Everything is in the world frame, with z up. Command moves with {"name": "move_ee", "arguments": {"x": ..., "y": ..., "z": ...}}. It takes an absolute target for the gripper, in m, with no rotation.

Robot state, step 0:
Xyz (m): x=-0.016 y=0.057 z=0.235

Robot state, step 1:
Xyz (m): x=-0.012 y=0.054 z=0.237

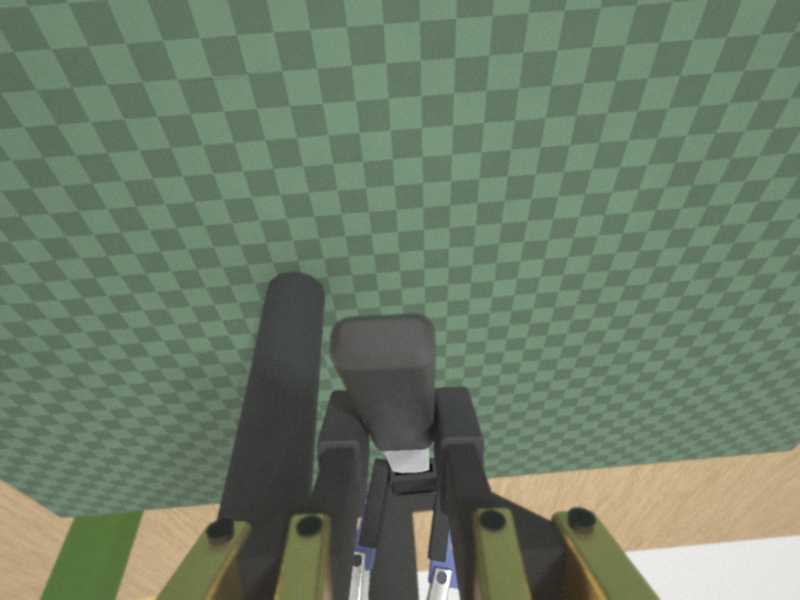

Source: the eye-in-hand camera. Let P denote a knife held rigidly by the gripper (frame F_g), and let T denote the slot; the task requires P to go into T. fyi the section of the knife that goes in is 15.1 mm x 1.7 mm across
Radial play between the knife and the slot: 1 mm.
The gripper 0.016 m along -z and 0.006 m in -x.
{"name": "move_ee", "arguments": {"x": -0.018, "y": 0.054, "z": 0.221}}
